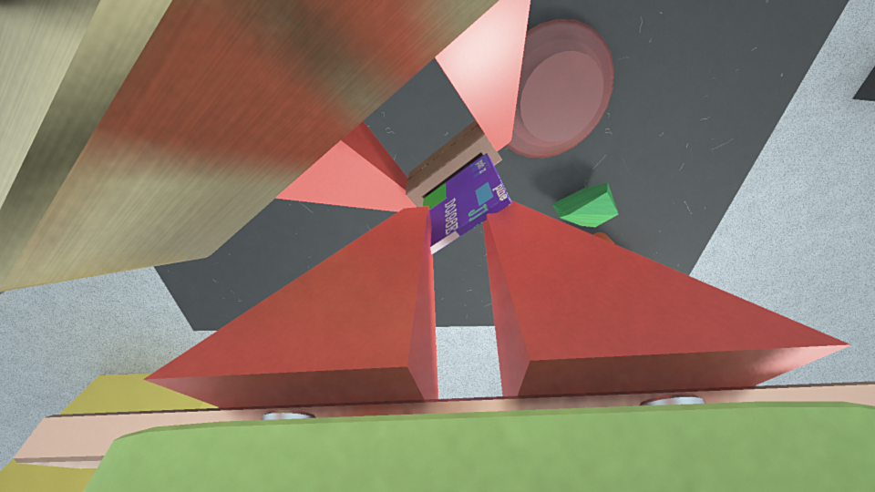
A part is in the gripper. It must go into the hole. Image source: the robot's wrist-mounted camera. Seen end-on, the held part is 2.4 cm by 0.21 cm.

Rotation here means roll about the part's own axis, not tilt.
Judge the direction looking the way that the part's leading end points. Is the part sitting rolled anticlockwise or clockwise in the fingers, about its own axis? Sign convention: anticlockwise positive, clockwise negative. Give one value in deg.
32

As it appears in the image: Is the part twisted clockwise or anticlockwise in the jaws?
anticlockwise

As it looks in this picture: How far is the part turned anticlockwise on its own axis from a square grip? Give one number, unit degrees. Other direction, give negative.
32
